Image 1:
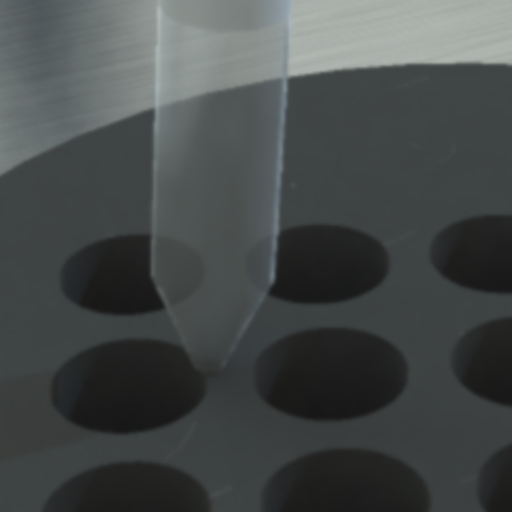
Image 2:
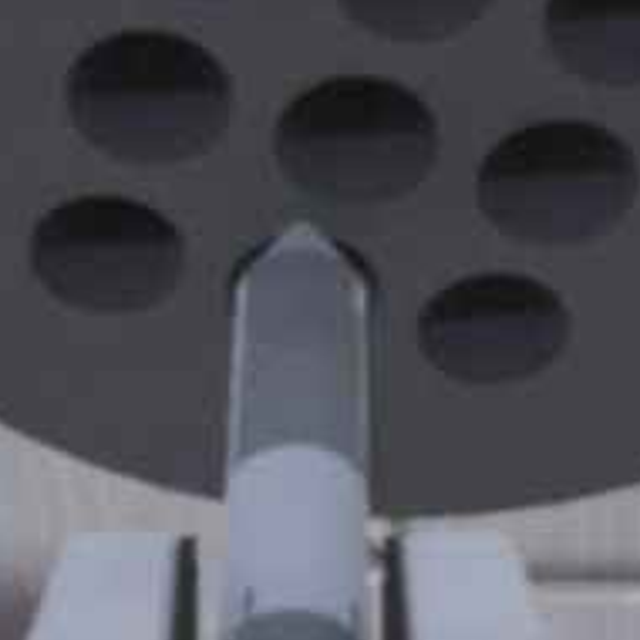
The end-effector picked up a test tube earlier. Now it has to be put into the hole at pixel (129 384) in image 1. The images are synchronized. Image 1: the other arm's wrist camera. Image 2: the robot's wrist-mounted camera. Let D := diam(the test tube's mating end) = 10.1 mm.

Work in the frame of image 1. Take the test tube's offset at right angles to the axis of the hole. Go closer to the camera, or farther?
Closer.

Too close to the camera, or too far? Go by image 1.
Too far.

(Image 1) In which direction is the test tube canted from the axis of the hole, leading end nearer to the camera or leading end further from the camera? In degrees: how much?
Nearer, 1.9°

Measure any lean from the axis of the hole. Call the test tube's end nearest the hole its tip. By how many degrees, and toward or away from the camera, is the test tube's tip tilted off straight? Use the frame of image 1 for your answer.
1.9 degrees, toward the camera.

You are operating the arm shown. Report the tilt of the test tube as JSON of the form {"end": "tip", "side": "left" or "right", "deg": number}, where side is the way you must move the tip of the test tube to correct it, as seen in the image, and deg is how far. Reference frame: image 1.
{"end": "tip", "side": "right", "deg": 5.5}

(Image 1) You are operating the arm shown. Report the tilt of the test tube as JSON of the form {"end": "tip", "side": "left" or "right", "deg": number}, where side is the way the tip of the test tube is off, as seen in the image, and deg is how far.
{"end": "tip", "side": "left", "deg": 5.5}

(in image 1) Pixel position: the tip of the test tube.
[208, 364]

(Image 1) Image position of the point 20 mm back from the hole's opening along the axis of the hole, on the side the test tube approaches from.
[109, 178]

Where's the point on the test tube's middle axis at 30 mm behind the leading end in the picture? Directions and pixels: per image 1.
[223, 37]

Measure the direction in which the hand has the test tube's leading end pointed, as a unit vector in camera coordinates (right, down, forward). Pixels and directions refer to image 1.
[-0.08, 0.85, 0.52]

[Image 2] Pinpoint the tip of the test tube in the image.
[302, 233]

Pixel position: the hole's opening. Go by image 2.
[303, 293]

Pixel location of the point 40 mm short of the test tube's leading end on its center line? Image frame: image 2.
[295, 569]

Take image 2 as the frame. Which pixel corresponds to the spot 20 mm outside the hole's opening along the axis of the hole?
[303, 466]

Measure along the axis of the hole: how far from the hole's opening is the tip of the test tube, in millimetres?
0.3 mm

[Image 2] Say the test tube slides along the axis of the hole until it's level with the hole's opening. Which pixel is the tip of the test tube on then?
[302, 231]

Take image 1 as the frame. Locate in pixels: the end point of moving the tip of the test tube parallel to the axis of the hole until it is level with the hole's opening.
[208, 367]
